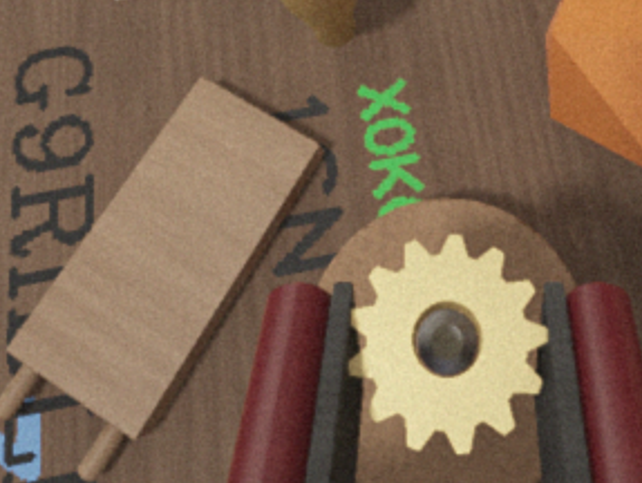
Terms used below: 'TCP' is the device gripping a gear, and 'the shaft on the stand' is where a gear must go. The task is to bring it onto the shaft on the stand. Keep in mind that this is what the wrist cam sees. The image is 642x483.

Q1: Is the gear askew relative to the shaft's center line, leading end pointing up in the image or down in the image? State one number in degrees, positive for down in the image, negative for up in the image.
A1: 2.7

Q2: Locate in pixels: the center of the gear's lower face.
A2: [447, 342]

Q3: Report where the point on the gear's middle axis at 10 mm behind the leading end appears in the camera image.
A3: [447, 339]

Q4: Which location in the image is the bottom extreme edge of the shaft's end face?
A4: [447, 359]

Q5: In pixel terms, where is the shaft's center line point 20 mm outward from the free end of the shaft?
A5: [449, 343]

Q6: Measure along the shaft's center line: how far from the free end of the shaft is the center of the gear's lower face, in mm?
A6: Unclear when looking along the axis: roughly 0 to 7 mm. A look from the side would settle it.

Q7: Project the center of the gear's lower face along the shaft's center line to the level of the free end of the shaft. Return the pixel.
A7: [447, 342]

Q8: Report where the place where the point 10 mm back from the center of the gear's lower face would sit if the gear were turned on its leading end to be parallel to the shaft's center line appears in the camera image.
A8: [448, 343]

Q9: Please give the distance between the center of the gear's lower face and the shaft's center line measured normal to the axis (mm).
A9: 0
